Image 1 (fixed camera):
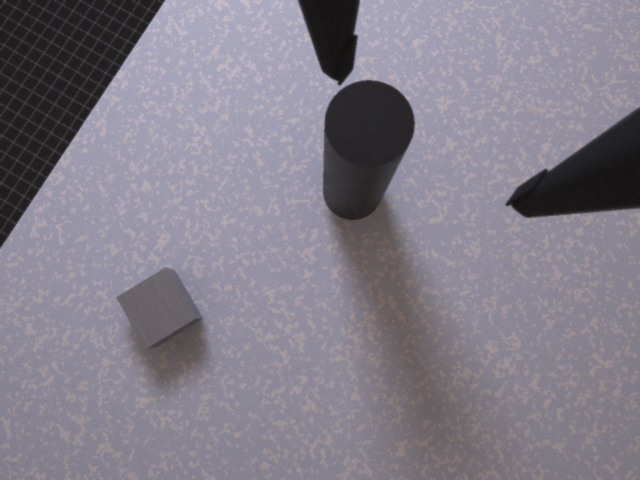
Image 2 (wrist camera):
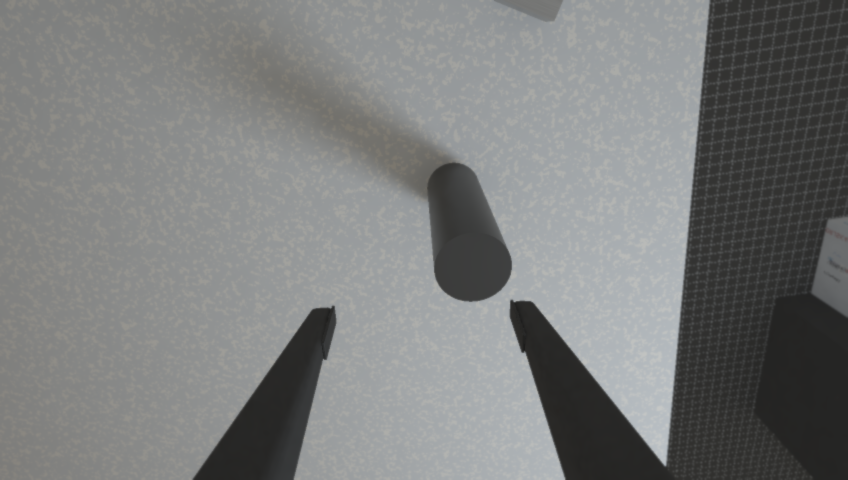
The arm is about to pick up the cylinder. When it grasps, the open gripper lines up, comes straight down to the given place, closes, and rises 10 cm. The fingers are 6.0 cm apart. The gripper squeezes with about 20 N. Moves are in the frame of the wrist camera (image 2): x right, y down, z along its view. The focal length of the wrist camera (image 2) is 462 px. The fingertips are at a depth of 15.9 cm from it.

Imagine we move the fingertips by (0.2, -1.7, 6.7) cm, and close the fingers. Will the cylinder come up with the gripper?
No.

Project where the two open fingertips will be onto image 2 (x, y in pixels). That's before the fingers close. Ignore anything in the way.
(366, 258) and (489, 254)

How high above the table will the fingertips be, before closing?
9.0 cm
